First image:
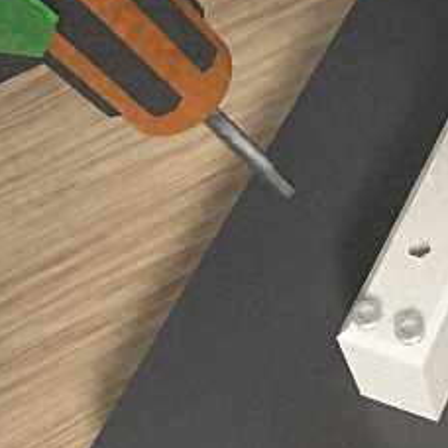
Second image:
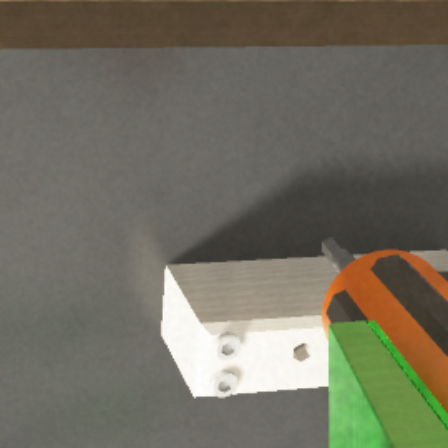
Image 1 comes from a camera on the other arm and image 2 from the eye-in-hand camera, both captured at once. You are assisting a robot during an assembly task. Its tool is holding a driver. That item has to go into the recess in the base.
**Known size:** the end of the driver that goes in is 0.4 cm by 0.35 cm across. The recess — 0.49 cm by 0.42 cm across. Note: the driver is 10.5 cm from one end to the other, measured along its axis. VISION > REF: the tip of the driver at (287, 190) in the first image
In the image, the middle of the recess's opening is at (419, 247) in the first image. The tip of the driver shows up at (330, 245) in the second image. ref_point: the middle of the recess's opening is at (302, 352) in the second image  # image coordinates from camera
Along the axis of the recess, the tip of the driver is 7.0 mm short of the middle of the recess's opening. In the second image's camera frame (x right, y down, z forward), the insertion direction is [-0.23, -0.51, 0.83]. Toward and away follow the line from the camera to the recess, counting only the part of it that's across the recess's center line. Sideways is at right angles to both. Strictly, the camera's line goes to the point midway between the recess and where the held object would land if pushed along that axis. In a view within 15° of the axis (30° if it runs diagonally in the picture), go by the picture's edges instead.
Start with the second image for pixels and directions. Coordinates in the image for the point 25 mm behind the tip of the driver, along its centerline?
(359, 281)
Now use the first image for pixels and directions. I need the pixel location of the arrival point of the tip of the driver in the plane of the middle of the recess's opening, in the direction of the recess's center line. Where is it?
(294, 208)
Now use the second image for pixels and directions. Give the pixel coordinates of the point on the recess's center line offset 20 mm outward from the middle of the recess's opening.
(336, 399)
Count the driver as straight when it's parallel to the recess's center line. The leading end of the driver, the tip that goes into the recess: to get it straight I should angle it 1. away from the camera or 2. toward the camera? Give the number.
2
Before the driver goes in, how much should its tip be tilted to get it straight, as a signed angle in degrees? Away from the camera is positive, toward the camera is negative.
-14°
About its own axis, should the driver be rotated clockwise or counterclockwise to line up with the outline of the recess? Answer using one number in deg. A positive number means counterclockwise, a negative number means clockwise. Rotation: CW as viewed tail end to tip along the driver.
-5
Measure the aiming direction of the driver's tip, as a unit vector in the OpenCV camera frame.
[-0.06, -0.38, 0.92]
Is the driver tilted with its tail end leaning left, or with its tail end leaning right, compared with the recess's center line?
Left
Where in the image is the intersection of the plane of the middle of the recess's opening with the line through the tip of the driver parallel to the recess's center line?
(318, 231)
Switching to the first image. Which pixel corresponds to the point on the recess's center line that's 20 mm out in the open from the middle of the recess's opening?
(406, 194)
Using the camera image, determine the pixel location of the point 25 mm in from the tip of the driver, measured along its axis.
(226, 131)
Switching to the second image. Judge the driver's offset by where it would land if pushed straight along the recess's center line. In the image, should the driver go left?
Yes
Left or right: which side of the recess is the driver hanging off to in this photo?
right
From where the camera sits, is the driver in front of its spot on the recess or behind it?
in front
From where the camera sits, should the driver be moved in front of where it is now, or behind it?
behind
